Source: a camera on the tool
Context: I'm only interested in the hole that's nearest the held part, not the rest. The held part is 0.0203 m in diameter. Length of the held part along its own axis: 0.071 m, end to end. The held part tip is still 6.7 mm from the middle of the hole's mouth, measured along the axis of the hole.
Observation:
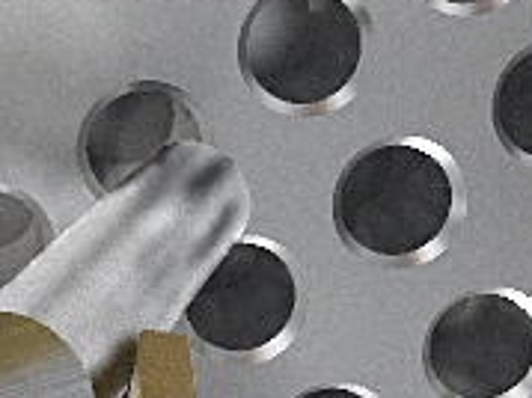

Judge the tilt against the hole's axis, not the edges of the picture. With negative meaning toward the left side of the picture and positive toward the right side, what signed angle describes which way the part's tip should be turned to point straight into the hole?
-27°
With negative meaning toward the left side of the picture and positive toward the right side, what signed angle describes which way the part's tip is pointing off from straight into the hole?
+27°
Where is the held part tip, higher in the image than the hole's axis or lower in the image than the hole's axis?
Lower
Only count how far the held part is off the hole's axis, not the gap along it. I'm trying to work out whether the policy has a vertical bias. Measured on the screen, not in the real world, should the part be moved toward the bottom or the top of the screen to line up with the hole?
Top
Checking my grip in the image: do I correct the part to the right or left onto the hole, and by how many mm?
Left, 7.3 mm
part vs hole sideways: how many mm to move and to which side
7.3 mm, left
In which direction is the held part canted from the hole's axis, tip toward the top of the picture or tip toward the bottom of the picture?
Up
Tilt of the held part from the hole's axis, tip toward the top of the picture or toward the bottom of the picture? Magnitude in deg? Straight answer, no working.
Up, 6°
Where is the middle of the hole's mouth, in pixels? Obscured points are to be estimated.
(146, 149)
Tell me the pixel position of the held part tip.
(192, 197)
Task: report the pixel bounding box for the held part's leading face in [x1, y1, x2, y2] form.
[137, 141, 250, 253]
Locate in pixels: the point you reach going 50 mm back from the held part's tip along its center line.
(81, 319)
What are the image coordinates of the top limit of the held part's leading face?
(192, 141)
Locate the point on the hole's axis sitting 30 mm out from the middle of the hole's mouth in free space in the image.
(172, 191)
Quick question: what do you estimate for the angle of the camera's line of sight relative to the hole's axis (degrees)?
14°
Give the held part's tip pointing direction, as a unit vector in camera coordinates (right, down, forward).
[0.40, -0.23, 0.89]
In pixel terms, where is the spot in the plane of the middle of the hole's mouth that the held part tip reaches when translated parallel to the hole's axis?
(186, 188)
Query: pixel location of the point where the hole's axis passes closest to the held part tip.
(151, 157)
